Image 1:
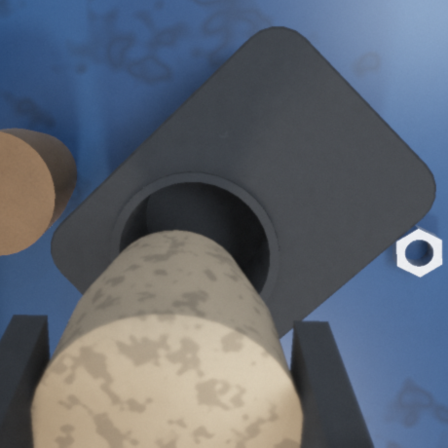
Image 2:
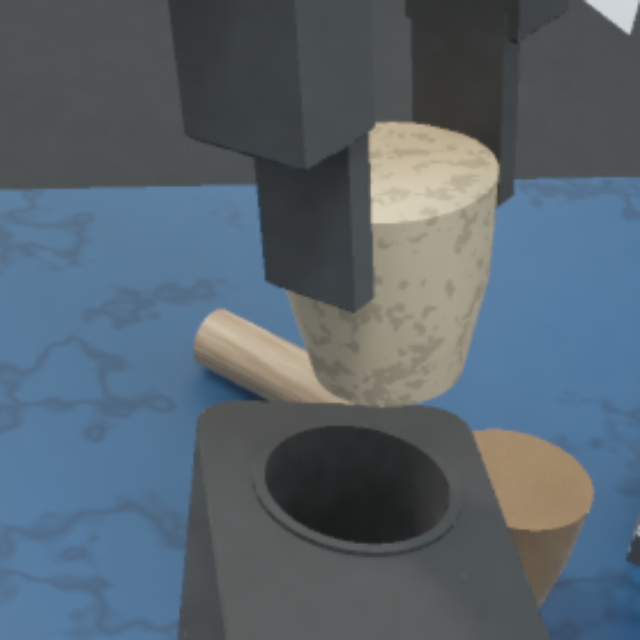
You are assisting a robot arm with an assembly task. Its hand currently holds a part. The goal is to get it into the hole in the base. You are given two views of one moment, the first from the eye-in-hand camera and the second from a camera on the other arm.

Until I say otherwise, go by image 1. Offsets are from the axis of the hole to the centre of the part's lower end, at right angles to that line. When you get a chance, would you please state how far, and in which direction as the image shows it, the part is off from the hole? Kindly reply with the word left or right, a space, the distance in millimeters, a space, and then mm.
left 1.0 mm

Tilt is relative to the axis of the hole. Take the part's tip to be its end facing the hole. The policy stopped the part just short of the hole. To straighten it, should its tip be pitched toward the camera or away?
Its tip should be pitched away from the camera.

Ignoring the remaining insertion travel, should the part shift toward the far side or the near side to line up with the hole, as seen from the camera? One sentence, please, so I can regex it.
It should shift toward the far side.

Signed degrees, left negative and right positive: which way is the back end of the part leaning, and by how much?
+8°

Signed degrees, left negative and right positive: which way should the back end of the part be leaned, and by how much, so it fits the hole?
-8°

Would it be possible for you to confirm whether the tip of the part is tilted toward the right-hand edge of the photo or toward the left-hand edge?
It is tilted toward the left-hand edge.
